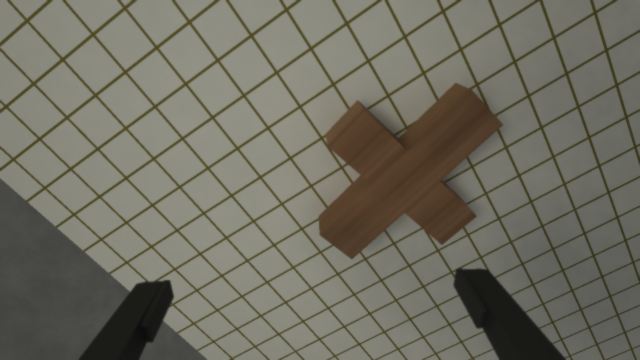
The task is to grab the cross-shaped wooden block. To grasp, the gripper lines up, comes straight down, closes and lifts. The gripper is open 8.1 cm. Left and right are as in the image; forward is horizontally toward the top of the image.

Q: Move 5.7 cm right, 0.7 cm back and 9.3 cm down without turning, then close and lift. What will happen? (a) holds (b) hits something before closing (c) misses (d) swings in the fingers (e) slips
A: a
